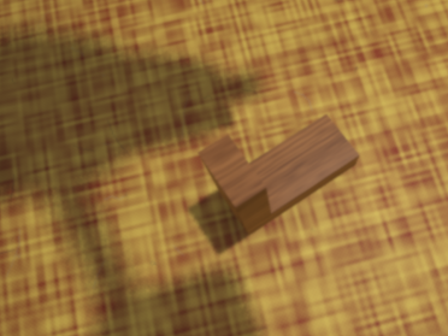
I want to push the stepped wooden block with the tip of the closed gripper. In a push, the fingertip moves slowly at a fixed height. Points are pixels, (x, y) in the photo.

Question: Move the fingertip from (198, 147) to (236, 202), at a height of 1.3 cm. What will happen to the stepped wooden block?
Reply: It slides, and turns counterclockwise by about 25° (seen from above).
